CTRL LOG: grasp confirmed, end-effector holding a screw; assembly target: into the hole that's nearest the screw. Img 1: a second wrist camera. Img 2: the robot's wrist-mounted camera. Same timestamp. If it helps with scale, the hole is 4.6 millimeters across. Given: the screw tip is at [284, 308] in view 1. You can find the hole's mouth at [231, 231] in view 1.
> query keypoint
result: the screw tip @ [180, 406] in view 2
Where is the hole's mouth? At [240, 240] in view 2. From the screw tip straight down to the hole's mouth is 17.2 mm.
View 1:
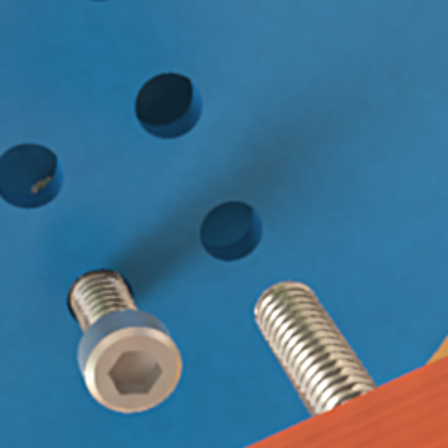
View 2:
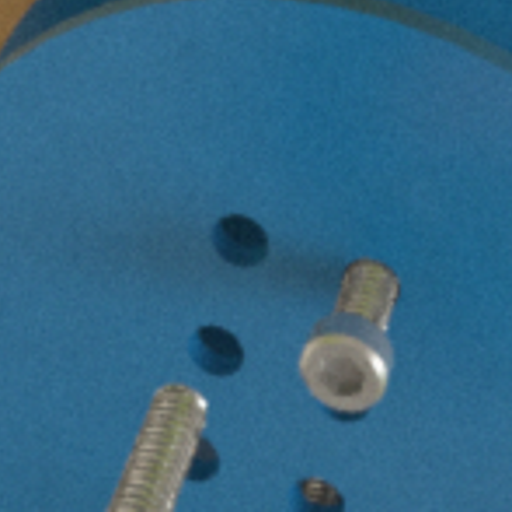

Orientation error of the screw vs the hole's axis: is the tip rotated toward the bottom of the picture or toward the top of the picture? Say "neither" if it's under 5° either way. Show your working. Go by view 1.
Tip at [284, 308]
10 mm back along its center line: [334, 385]
If it were straight, that would be at [336, 382]
The difference has a component of 2.2 px toward the bottom of the picture
At about 15.38 px/mm, that's 2.2 / 15.38 = 0.1 mm
Its tail end leans asin(0.1 / 10) = 1° that way, so its tip points toward the top of the picture
So: neither

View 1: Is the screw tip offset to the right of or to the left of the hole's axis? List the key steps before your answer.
Tip at [284, 308], hole at [231, 231]
Gap along the axis ≈ 17.2 mm
Pushed straight in, it lands at [213, 205]
Its miss has a component of 15.8 px left
Scale that way ≈ 13.99 px/mm
Offset = 15.8 / 13.99 = 1.1 mm
So: Left

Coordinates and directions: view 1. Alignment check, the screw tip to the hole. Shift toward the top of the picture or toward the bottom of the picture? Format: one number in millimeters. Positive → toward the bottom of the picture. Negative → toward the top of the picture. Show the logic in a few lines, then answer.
Tip at [284, 308], hole at [231, 231]
Gap along the axis ≈ 17.2 mm
Pushed straight in, it lands at [213, 205]
Its miss has a component of 29.1 px toward the top of the picture
Scale that way ≈ 13.11 px/mm
Offset = 29.1 / 13.11 = 2.2 mm
So: 2.2

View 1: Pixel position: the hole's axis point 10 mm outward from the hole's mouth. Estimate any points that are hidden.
[271, 289]

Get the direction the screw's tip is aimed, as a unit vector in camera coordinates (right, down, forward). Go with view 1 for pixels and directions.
[-0.37, -0.51, 0.78]

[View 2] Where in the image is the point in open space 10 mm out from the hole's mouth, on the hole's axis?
[208, 316]

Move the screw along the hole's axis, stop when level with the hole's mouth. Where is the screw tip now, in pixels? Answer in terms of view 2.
[238, 268]

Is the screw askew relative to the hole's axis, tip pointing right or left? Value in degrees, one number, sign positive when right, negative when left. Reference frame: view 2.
-1
